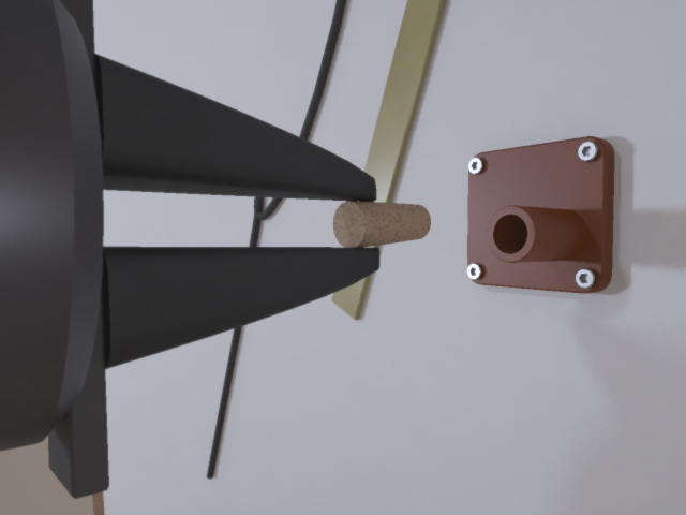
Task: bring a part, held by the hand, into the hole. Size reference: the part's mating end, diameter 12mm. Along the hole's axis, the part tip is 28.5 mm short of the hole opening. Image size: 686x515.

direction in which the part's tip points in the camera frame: [0.74, -0.07, 0.67]
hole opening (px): (509, 234)
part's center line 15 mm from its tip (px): (383, 223)
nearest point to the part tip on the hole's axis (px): (450, 233)

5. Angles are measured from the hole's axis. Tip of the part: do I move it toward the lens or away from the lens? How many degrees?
Toward the lens, 4.2°

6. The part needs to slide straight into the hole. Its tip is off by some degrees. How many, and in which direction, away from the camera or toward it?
4.2 degrees, away from the camera.
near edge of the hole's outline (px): (527, 234)

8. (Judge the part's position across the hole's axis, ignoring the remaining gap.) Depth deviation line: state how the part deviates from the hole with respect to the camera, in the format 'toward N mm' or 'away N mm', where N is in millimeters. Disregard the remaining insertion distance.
away 13.4 mm

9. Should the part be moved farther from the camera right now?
No
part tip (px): (417, 221)
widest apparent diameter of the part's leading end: 35 px
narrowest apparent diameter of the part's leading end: 27 px
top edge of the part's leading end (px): (417, 204)
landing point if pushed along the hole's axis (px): (476, 224)

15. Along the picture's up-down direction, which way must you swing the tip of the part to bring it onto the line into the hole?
Downward
